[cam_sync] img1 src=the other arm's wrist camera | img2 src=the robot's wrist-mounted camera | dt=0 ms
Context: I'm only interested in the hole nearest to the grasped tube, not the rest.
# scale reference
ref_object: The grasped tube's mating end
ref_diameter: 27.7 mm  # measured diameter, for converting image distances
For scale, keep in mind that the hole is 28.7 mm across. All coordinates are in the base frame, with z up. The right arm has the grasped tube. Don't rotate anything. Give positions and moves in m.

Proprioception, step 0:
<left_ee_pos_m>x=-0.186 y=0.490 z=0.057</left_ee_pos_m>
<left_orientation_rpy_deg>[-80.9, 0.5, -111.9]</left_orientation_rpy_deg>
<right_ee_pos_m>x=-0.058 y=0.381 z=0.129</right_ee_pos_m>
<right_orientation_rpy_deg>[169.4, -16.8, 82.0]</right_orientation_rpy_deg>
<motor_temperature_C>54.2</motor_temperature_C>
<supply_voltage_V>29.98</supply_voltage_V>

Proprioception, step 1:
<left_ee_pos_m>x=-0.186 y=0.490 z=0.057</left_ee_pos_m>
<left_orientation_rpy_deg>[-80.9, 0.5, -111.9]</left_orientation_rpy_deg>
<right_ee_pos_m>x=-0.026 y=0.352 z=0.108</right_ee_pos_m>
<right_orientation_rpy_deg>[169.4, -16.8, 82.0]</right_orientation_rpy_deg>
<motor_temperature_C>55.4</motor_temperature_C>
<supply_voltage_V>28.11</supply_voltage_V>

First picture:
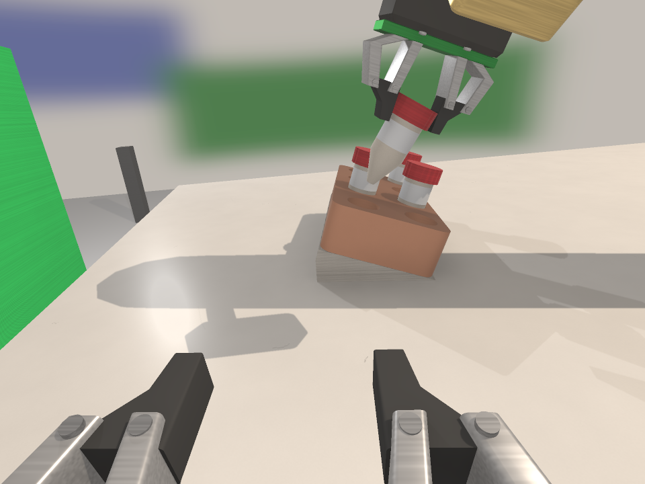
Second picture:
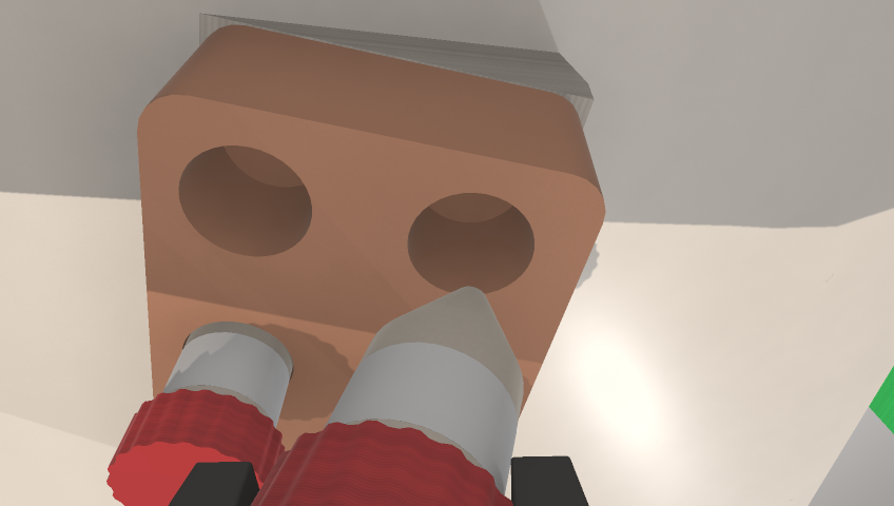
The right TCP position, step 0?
x=-0.058 y=0.381 z=0.129
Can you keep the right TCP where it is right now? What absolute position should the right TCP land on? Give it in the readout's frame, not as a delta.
x=-0.026 y=0.352 z=0.108
